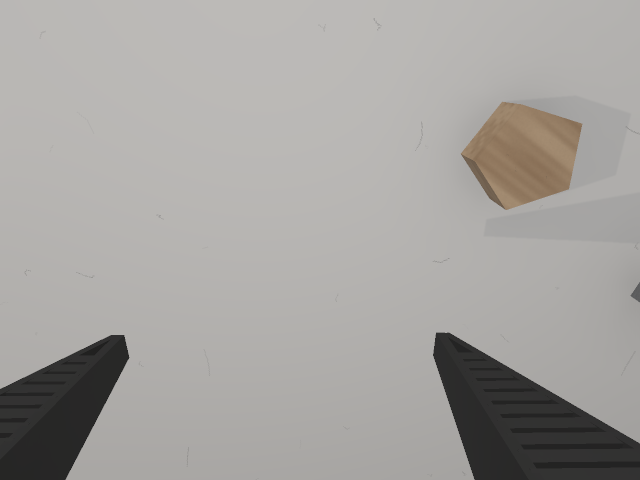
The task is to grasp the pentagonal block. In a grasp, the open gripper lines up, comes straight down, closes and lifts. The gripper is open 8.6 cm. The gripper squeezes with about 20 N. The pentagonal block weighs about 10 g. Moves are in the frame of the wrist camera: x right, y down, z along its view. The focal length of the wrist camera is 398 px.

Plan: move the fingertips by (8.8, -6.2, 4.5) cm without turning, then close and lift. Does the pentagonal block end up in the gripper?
Yes

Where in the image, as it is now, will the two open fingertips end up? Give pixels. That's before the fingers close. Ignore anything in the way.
(406, 158) and (624, 157)
